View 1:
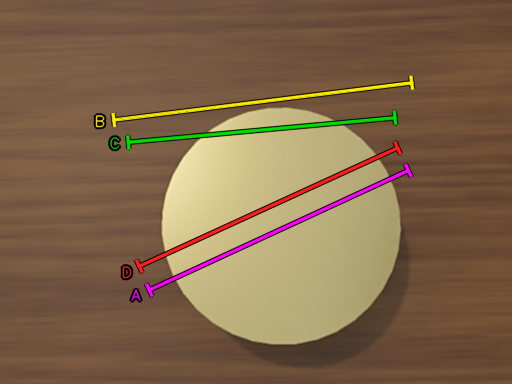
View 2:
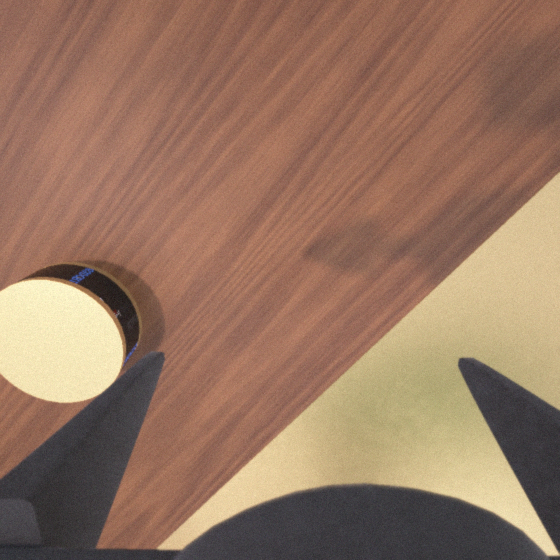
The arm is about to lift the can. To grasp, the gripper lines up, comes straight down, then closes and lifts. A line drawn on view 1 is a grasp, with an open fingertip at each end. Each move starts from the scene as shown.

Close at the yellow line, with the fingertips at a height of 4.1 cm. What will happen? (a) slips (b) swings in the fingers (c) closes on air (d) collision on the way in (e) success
c

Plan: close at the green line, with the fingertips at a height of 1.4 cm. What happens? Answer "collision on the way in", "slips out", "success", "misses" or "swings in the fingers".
slips out
